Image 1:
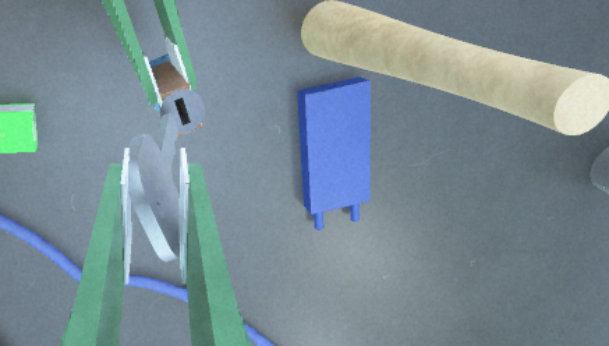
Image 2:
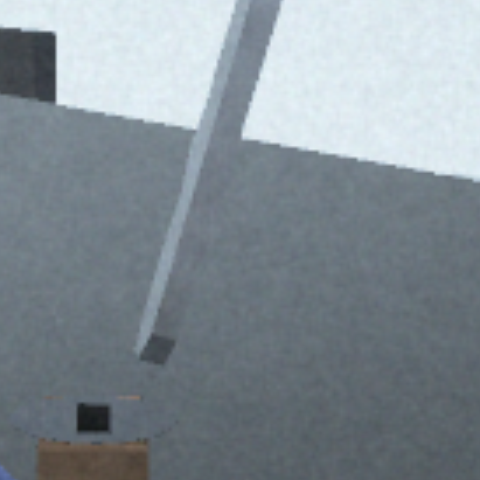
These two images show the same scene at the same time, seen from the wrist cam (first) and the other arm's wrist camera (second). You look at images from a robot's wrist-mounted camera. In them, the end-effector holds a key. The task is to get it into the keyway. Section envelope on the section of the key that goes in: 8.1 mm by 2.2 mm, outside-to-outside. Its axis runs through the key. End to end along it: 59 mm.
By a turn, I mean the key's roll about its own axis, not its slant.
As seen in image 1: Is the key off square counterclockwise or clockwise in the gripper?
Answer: Counterclockwise
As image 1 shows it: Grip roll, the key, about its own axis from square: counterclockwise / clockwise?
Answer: Counterclockwise
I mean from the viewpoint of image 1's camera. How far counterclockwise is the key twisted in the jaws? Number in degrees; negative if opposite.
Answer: 23
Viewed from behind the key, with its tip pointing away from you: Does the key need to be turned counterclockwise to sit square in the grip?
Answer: No
